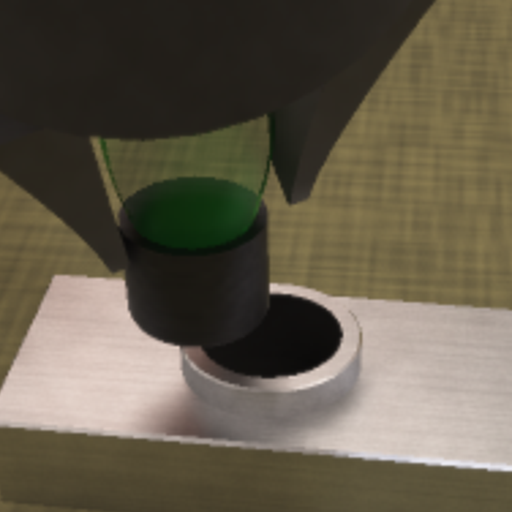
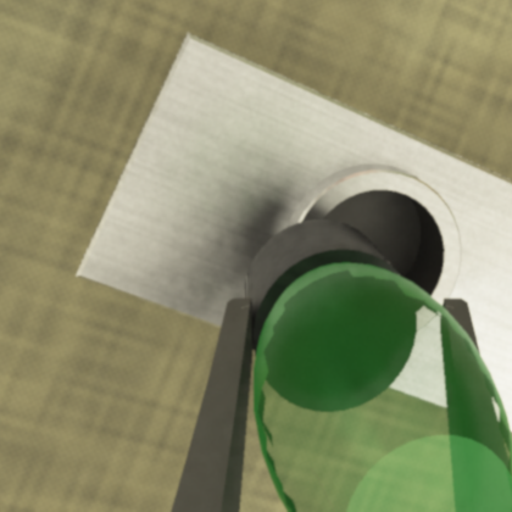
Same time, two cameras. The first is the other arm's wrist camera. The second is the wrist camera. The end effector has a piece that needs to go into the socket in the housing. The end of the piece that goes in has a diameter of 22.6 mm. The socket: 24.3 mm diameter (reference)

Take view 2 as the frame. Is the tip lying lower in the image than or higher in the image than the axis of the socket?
lower

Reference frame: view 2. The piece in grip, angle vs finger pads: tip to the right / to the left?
left

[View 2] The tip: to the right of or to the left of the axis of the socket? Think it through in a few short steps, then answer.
Tip at (315, 288), socket at (377, 259)
Gap along the axis ≈ 8.2 mm
Pushed straight in, it lands at (307, 271)
Its miss has a component of 70.4 px to the left
Scale that way ≈ 5.81 px/mm
Offset = 70.4 / 5.81 = 12.1 mm
=> left

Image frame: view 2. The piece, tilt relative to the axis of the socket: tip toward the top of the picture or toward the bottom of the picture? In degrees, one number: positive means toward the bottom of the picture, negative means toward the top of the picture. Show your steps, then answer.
Tip at (315, 288)
50 mm back along its center line: (414, 486)
If it were straight, that would be at (414, 482)
The difference has a component of 4.1 px toward the bottom of the picture
At about 10.63 px/mm, that's 4.1 / 10.63 = 0.4 mm
Its rear end leans asin(0.4 / 50) = 0° that way
=> 0
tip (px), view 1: (199, 307)
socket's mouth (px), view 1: (270, 333)
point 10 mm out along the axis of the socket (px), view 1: (269, 281)
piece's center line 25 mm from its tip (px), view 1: (189, 158)
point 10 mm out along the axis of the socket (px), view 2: (393, 279)
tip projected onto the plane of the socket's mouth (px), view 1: (202, 350)
